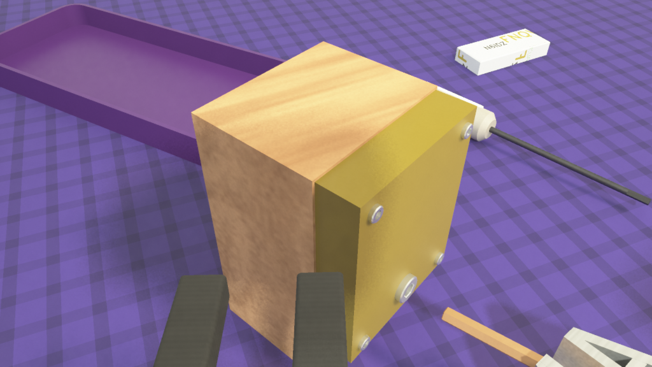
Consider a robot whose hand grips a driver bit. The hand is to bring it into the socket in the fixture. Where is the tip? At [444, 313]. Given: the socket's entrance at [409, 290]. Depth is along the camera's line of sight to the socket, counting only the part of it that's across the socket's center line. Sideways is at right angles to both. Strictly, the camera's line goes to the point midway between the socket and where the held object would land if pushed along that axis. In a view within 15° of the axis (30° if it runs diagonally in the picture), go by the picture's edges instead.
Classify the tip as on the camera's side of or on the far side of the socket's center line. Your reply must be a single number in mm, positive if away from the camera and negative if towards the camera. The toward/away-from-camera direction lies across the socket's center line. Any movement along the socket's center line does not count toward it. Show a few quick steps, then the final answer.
Tip at [444, 313], socket at [409, 290]
Gap along the axis ≈ 13.2 mm
Pushed straight in, it lands at [409, 291]
Its miss has a component of 0.6 px away from the camera
Scale that way ≈ 0.84 px/mm
Offset = 0.6 / 0.84 = 0.7 mm
Answer: 0.7

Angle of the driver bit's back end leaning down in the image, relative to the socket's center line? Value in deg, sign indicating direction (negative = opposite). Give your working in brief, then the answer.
Tip at [444, 313]
20 mm back along its center line: [505, 345]
If it were straight, that would be at [503, 350]
The difference has a component of 5.1 px up in the image
At about 3.41 px/mm, that's 5.1 / 3.41 = 1.5 mm
Its back end leans asin(1.5 / 20) = 4° that way, so its tip points down in the image
Answer: -4

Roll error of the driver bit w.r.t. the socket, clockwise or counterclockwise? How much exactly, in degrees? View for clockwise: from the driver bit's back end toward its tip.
Unclear from this view: probably between 15° clockwise and 15° counterclockwise. I'd look again from closer, or from another side.
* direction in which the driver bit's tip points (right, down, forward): [-0.78, -0.34, 0.52]
